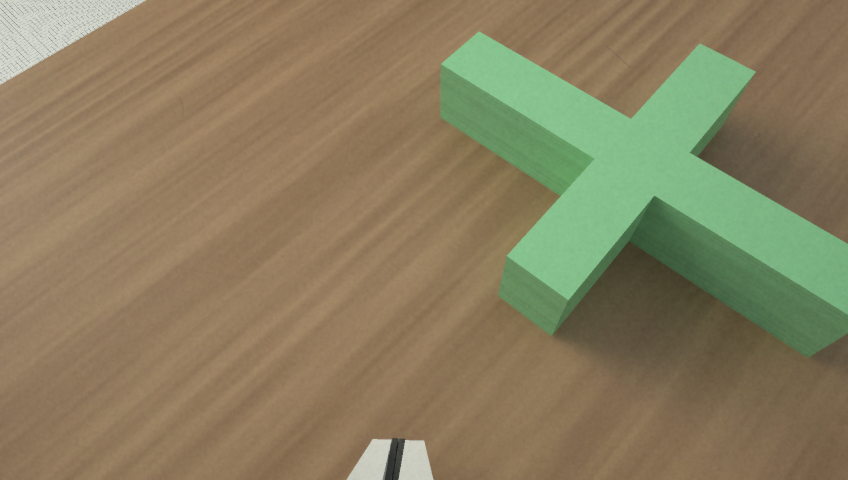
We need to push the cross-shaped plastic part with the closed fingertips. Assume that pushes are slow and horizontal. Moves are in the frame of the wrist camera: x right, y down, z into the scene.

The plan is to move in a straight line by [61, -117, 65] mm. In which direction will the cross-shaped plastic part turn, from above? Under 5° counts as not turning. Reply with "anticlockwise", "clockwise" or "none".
clockwise

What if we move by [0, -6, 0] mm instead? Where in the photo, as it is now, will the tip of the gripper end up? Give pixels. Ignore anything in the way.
[398, 427]
